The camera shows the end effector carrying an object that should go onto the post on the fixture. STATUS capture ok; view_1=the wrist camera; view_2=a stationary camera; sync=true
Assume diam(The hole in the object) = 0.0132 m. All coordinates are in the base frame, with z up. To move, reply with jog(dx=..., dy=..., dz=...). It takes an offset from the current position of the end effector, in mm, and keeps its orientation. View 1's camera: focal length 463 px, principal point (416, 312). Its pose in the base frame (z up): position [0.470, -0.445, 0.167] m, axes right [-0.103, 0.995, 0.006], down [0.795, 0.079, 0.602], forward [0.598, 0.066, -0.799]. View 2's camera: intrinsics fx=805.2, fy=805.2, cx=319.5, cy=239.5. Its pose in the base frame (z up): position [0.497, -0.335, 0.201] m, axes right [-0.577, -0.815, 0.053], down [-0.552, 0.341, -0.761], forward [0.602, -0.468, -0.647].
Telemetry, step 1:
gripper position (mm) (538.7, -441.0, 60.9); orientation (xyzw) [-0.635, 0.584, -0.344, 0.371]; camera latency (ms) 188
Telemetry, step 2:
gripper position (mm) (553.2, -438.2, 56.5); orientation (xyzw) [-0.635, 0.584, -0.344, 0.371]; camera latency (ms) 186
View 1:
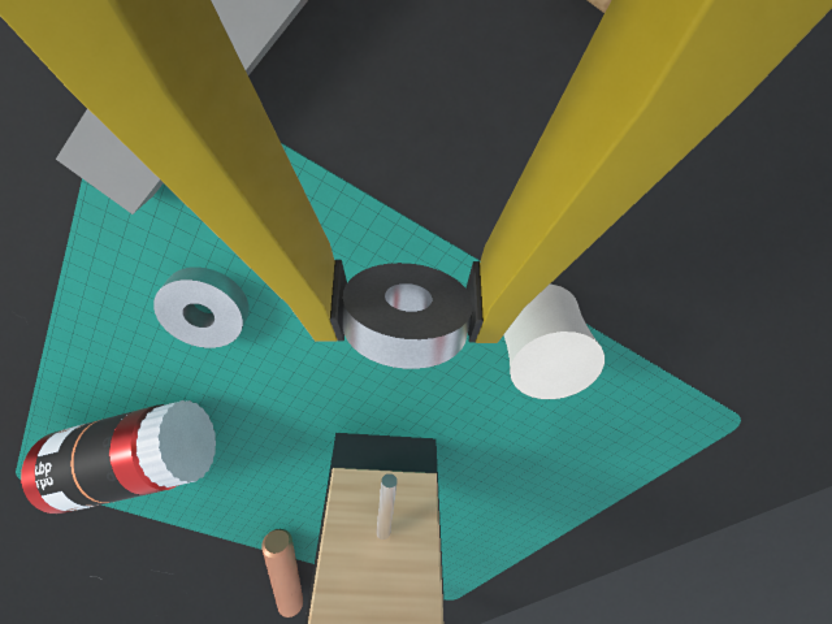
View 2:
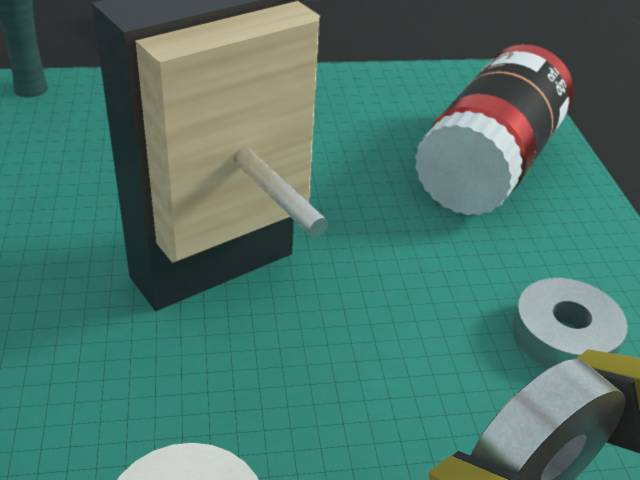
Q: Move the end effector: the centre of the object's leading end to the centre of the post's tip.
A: jog(dx=76.8, dy=0.7, dz=0.8)

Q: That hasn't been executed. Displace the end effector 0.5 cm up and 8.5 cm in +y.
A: jog(dx=0.0, dy=85.0, dz=5.0)
